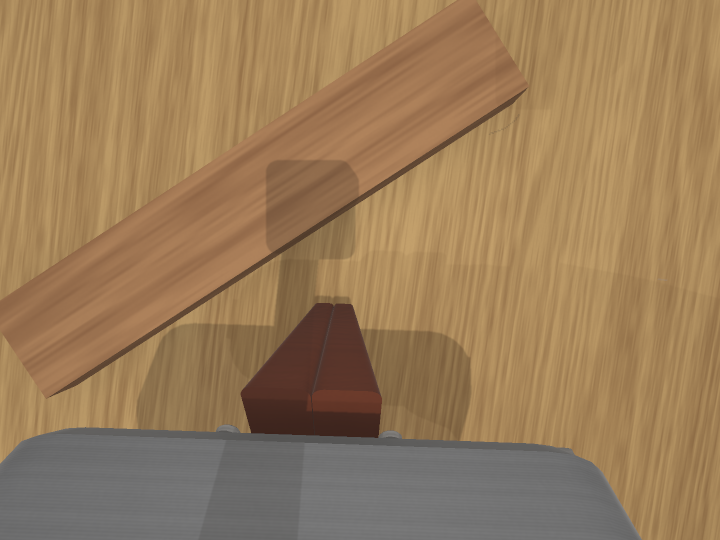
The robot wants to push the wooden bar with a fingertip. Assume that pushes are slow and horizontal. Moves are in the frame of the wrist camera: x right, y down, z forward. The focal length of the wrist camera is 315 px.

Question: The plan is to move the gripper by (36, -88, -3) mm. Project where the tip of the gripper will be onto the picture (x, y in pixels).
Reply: (429, 85)

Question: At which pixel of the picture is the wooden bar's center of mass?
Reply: (258, 202)

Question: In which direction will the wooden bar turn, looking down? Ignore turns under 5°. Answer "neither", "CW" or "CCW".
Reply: CCW
